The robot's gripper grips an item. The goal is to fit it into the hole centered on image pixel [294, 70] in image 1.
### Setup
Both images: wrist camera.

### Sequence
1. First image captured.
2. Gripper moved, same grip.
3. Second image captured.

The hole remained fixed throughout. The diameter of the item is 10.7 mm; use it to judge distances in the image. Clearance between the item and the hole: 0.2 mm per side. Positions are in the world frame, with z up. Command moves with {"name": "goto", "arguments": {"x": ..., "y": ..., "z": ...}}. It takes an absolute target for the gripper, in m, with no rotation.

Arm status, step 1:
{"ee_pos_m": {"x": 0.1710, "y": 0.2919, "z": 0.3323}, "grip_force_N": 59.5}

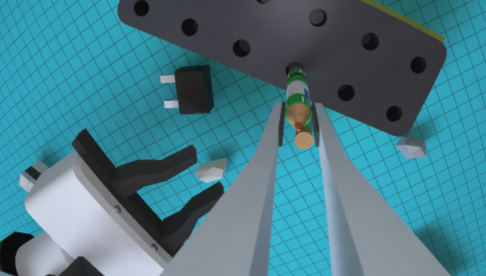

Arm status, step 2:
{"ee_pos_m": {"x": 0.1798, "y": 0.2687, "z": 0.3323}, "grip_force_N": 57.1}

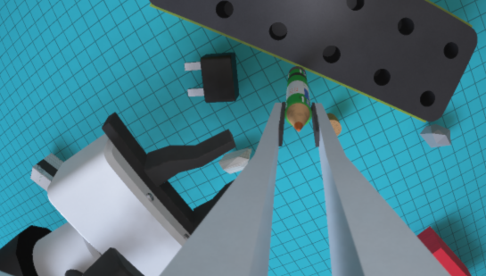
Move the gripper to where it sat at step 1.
{"name": "goto", "arguments": {"x": 0.1710, "y": 0.2919, "z": 0.3323}}
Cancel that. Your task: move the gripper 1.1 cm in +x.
{"name": "goto", "arguments": {"x": 0.1908, "y": 0.2687, "z": 0.3323}}
